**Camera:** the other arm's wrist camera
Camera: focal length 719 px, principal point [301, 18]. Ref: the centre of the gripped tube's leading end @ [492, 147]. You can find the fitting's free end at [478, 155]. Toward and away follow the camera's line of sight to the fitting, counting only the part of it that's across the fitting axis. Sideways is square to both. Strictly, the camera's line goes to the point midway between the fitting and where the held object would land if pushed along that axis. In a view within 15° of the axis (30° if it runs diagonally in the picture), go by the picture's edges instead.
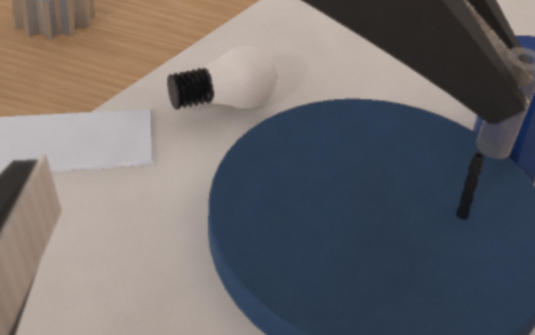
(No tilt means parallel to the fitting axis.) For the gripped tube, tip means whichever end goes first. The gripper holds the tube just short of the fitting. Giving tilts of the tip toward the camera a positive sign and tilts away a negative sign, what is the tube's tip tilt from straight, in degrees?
-3°
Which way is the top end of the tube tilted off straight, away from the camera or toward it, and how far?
Toward the camera, 3 degrees
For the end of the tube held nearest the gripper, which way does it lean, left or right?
right
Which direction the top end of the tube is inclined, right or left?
It is inclined to the right.
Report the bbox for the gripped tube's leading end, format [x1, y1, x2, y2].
[475, 135, 509, 159]
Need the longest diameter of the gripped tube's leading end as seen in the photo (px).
35 px
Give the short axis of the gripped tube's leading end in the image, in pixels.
22 px
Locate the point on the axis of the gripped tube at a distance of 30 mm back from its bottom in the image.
[523, 68]
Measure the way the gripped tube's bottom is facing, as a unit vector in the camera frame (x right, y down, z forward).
[-0.12, 0.81, 0.57]
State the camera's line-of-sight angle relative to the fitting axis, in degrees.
51 degrees
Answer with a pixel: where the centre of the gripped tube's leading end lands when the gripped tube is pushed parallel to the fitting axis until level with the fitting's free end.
[489, 158]
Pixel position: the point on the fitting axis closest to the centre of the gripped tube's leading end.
[482, 143]
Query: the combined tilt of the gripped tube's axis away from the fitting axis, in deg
5 degrees
